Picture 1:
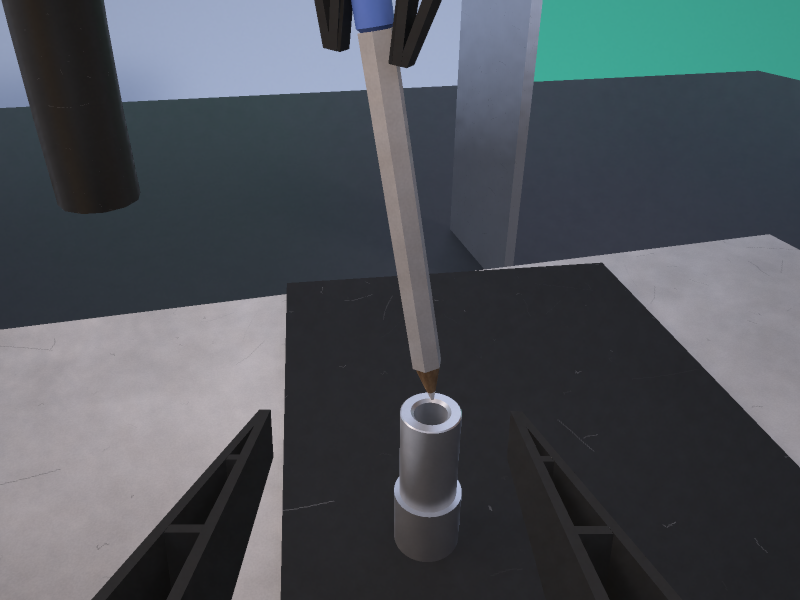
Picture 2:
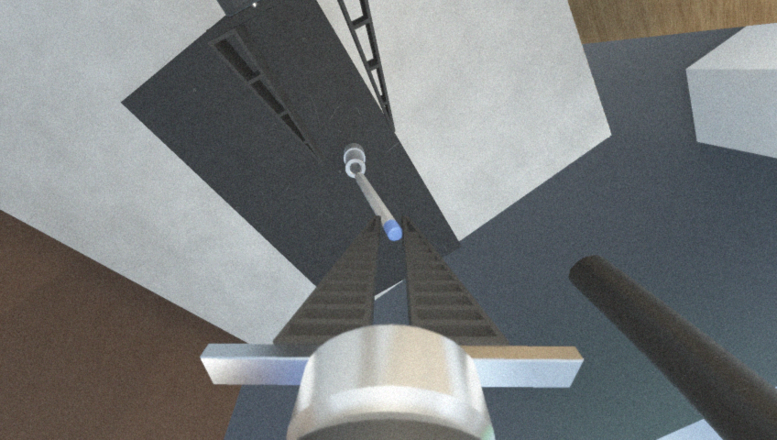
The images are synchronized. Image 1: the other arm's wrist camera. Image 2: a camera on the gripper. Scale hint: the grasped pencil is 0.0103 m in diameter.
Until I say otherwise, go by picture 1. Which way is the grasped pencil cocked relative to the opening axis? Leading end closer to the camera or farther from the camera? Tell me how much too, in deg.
closer, 3°
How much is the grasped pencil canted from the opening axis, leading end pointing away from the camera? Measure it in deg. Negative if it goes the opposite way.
-3
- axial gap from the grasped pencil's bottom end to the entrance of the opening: 2.4 mm
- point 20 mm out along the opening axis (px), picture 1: (433, 363)
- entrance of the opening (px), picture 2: (355, 168)
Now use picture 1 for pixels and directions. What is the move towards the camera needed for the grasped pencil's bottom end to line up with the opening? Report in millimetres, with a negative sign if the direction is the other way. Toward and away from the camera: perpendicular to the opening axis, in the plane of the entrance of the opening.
3.5
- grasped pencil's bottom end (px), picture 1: (432, 399)
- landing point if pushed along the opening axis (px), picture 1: (432, 404)
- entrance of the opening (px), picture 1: (431, 411)
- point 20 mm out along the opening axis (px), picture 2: (355, 174)
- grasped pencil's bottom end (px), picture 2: (356, 172)
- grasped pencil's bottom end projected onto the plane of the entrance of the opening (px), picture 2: (356, 171)
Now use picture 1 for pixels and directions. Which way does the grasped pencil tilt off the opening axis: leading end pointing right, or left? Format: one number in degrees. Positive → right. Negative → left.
9
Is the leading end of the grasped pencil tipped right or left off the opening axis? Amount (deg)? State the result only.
right, 9°
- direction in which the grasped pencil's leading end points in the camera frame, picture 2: [-0.30, -0.46, 0.84]
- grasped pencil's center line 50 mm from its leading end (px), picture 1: (412, 266)
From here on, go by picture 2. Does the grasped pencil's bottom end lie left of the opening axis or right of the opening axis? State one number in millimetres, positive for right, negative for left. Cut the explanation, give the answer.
0.8
